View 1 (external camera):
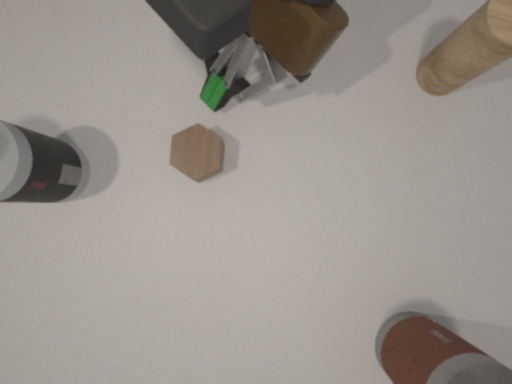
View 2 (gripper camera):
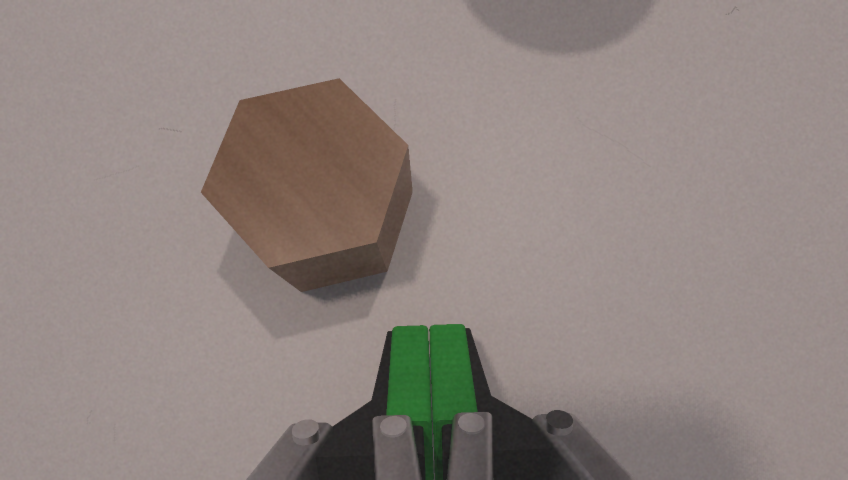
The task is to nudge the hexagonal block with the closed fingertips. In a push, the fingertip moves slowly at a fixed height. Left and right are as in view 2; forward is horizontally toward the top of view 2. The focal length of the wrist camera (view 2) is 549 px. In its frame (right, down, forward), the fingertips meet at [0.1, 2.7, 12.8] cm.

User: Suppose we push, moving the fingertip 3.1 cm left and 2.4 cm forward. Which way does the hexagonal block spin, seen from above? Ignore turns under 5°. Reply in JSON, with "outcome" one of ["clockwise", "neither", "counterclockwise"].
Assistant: {"outcome": "clockwise"}

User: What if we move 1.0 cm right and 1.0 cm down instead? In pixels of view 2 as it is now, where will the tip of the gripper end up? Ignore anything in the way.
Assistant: [468, 355]

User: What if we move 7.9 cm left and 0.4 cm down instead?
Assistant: [105, 354]
